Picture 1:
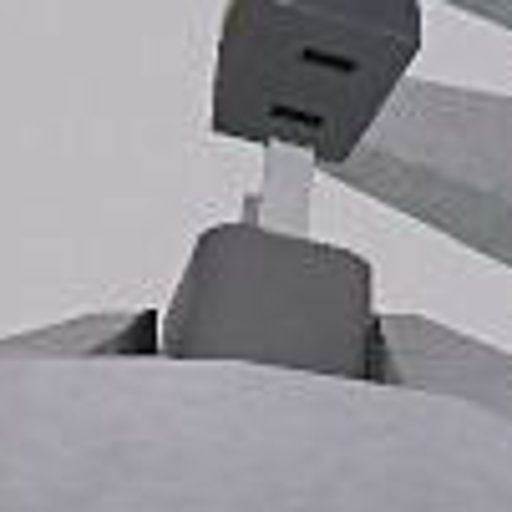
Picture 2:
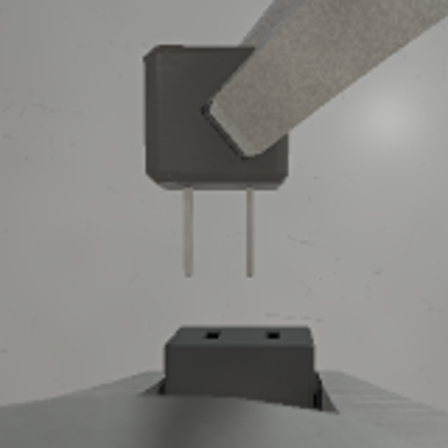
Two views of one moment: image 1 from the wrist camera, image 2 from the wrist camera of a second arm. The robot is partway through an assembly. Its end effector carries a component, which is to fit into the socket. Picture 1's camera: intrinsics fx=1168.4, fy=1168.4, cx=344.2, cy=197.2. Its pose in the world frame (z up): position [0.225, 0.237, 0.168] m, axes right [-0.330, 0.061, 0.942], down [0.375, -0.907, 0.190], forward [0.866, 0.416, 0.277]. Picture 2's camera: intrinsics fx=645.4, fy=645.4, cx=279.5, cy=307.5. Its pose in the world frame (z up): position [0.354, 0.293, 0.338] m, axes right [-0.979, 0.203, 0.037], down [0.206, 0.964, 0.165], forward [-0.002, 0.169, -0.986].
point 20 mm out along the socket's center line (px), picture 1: [308, 205]
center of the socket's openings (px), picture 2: [242, 335]
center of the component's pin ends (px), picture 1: [278, 173]
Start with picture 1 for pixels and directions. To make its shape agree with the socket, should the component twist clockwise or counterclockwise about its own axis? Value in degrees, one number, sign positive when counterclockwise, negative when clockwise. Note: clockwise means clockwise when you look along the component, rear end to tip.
-3
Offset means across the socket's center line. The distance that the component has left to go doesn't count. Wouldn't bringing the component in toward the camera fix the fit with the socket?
Yes
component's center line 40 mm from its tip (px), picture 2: [218, 80]
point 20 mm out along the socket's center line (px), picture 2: [241, 238]
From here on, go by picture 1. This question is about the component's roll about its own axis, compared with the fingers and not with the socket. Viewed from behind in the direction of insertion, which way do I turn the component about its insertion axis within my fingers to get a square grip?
Anticlockwise
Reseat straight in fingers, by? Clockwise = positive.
-18°
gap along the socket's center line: 12 mm
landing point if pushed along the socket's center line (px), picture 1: [281, 106]
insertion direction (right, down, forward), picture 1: [0.01, -0.81, 0.59]
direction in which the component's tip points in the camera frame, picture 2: [0.00, 1.00, 0.10]
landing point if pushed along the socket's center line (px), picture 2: [220, 332]
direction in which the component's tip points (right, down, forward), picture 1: [0.05, -0.79, 0.60]
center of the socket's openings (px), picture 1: [311, 90]
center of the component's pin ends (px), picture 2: [219, 276]
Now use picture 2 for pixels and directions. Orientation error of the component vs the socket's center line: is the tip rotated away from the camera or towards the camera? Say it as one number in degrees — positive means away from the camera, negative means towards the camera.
-3
